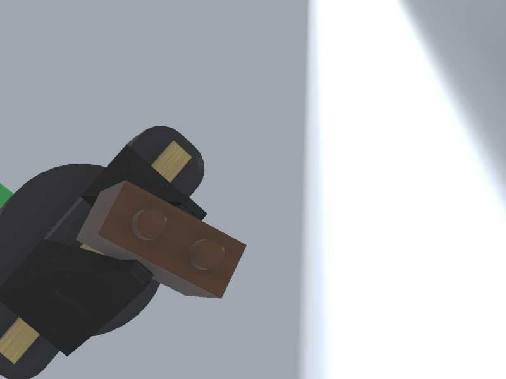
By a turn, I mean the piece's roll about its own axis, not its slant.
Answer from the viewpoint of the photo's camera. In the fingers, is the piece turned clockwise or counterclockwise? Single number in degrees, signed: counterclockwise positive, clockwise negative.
14

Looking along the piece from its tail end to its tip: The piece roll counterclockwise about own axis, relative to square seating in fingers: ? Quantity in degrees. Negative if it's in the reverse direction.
-14

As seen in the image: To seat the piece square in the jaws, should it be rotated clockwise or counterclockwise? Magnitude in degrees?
Clockwise, 14 degrees

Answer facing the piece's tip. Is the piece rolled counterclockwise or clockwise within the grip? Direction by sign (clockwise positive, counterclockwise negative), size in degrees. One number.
-14
